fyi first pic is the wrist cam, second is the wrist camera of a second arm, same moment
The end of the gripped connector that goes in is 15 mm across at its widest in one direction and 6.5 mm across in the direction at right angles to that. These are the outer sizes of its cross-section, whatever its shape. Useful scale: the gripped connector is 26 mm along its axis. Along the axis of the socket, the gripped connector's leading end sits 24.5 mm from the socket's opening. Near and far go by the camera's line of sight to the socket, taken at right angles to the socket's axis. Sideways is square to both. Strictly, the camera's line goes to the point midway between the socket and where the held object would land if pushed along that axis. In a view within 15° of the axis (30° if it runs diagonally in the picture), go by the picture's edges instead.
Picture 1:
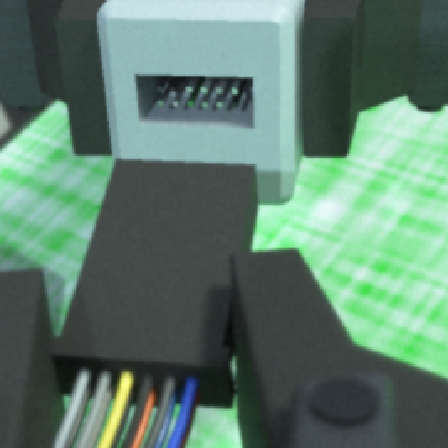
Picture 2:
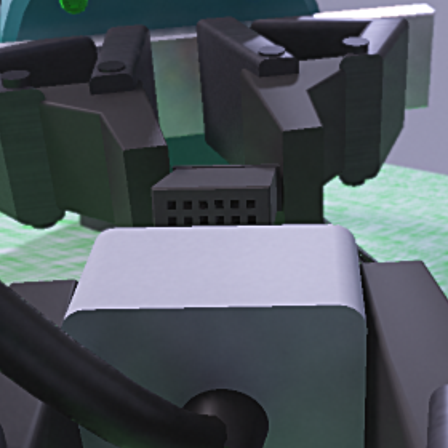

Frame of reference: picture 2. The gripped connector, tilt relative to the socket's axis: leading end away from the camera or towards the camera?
Towards
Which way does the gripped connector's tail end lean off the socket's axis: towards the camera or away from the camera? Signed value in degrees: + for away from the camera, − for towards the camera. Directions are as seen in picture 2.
18
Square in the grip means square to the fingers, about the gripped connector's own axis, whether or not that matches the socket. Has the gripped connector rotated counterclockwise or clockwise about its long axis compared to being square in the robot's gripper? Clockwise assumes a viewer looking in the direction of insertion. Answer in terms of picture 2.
Counterclockwise
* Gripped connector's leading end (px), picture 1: (189, 181)
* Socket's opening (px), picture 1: (195, 101)
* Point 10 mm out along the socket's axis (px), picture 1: (179, 133)
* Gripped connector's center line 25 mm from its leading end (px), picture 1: (142, 374)
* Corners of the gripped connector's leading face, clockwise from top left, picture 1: (116, 156), (255, 162), (259, 205), (126, 199)
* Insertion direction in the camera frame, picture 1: [0.16, -0.54, 0.82]
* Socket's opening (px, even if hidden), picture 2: (233, 325)
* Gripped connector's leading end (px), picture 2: (211, 212)
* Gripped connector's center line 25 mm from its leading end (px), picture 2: (227, 188)
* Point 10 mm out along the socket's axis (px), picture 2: (239, 276)
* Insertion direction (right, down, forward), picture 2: [0.01, 0.53, -0.85]
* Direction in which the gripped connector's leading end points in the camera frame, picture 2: [0.01, 0.25, -0.97]
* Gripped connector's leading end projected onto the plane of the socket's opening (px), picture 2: (192, 318)
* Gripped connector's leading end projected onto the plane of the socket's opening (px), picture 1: (226, 95)
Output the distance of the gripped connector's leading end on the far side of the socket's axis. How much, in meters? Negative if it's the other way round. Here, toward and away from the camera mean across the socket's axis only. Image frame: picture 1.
-0.0027
